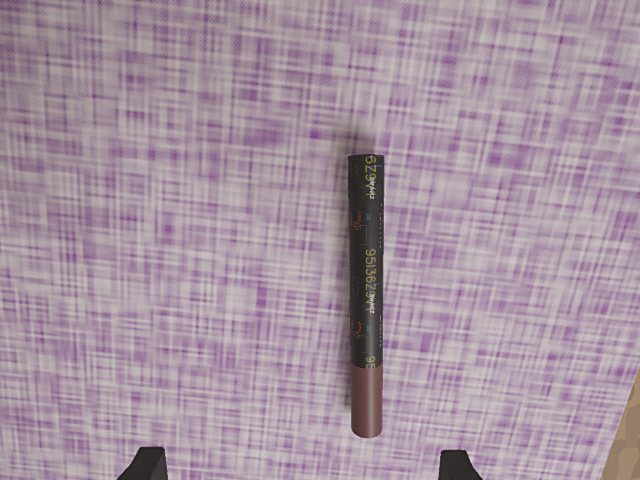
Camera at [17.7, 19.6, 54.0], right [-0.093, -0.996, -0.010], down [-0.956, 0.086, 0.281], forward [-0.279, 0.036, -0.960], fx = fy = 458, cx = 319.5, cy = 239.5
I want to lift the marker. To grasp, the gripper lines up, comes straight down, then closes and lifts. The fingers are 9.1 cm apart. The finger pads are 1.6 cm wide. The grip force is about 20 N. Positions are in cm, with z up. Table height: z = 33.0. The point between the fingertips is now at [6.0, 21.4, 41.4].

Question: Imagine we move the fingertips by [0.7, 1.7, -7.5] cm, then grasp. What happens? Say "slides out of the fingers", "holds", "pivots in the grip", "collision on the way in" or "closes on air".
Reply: collision on the way in

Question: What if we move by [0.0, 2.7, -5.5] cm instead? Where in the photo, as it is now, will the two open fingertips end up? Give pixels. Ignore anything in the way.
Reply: [148, 381] and [348, 383]

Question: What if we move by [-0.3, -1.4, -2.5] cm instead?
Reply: [225, 424] and [459, 426]
